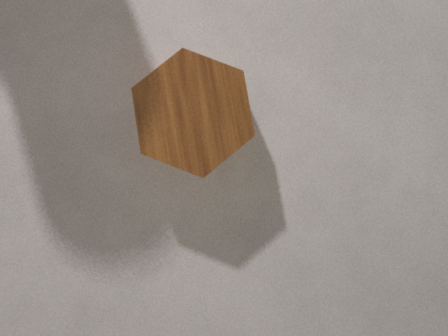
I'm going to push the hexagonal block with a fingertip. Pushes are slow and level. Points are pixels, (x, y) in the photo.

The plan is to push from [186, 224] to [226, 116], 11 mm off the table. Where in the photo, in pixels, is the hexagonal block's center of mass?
[192, 113]

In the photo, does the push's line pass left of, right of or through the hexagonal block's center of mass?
Right of it

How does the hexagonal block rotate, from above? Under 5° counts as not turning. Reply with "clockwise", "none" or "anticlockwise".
anticlockwise
